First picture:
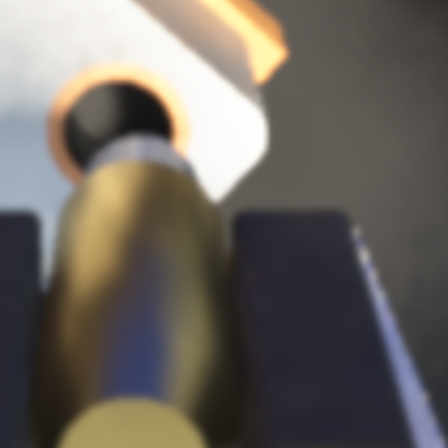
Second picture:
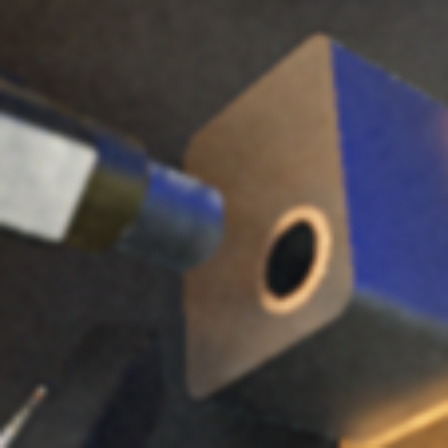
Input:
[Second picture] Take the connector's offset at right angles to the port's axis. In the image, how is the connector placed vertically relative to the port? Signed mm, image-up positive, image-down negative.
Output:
-1.0 mm

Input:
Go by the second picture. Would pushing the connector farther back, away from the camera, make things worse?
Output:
No
